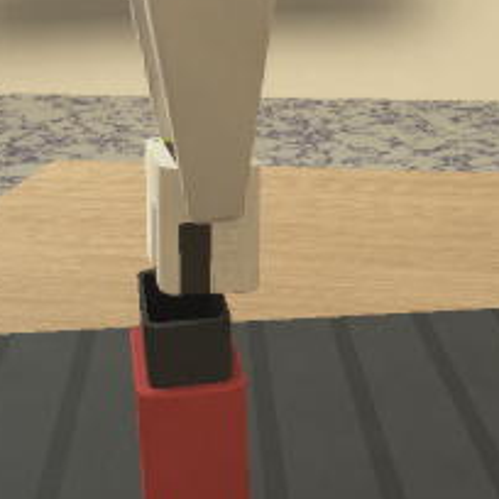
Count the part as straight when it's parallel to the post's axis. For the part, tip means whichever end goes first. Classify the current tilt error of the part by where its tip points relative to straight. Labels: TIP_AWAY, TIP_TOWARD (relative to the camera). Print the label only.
TIP_TOWARD
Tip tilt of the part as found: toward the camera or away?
As found, the tip is tilted 3.5° toward the camera.
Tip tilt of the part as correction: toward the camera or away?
As correction, the tip should be tilted 3.5° away from the camera.
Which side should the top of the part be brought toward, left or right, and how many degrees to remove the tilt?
Left, 2.8°
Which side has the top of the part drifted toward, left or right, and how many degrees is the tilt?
Right, 2.8°
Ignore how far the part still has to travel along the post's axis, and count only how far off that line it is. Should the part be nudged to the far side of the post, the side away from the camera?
No
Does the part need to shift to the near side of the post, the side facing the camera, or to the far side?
near
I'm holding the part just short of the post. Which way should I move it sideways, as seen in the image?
Left.
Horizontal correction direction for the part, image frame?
left
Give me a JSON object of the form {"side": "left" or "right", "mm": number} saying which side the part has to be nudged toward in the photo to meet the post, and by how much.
{"side": "left", "mm": 4.5}
